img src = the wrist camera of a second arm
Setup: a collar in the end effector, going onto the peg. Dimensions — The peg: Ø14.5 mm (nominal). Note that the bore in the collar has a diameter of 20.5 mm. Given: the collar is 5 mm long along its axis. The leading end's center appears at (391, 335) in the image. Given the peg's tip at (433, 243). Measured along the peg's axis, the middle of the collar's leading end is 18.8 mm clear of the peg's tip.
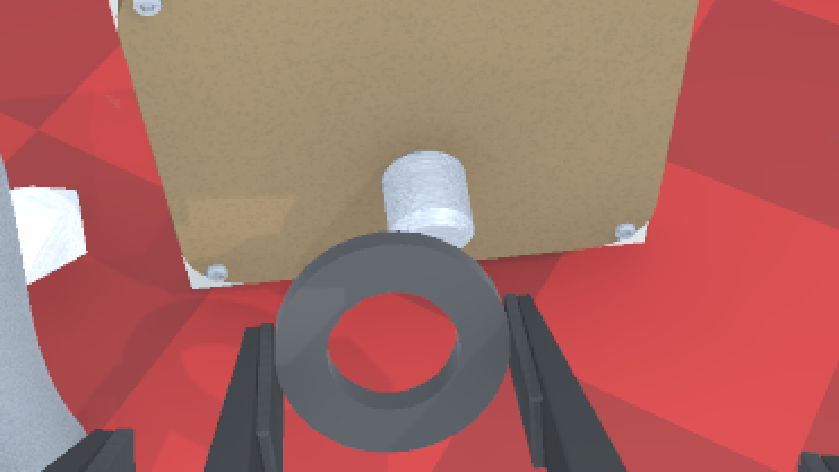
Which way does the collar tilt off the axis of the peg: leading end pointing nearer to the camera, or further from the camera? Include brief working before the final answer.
If it were straight, the collar would be seen about 59° from end-on
It's seen about 28° from end-on
Its rear end leans 59 - 28 = 31° nearer to the camera, so its leading end points further from the camera
Final answer: further
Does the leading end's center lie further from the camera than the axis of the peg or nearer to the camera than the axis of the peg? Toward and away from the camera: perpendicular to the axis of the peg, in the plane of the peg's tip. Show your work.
Leading end at (391, 335), peg at (433, 243)
Gap along the axis ≈ 18.8 mm
Pushed straight on, it lands at (380, 240)
Its miss has a component of 9.6 px nearer to the camera
Scale that way ≈ 3.45 px/mm
Offset = 9.6 / 3.45 = 2.8 mm
Final answer: nearer
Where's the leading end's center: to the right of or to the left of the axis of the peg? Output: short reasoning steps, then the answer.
Leading end at (391, 335), peg at (433, 243)
Gap along the axis ≈ 18.8 mm
Pushed straight on, it lands at (380, 240)
Its miss has a component of 51.6 px to the left
Scale that way ≈ 5.96 px/mm
Offset = 51.6 / 5.96 = 8.7 mm
Final answer: left
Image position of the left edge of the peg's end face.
(402, 247)
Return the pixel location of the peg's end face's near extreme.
(431, 224)
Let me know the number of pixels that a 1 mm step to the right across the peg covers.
5.9
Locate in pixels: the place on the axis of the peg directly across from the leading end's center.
(446, 337)
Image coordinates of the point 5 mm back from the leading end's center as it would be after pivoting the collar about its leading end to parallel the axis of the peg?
(394, 362)
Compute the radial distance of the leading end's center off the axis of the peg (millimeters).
9.1 mm
